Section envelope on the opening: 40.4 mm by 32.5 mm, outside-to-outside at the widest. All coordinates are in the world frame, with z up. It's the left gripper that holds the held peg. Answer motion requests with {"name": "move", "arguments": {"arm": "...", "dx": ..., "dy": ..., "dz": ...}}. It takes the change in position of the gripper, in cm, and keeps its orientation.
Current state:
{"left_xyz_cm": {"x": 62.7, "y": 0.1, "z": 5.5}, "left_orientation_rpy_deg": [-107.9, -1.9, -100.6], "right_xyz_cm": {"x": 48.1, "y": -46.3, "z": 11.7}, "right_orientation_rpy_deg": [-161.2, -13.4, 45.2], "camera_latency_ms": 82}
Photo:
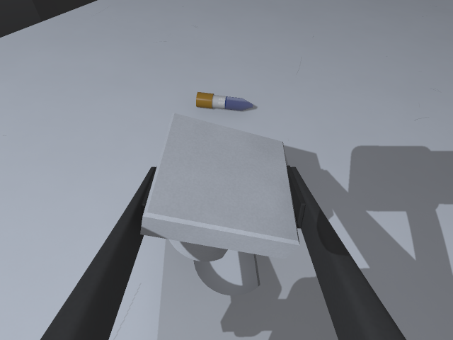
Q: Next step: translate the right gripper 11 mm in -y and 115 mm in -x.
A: {"name": "move", "arguments": {"arm": "right", "dx": -11.5, "dy": -1.1, "dz": 0.0}}
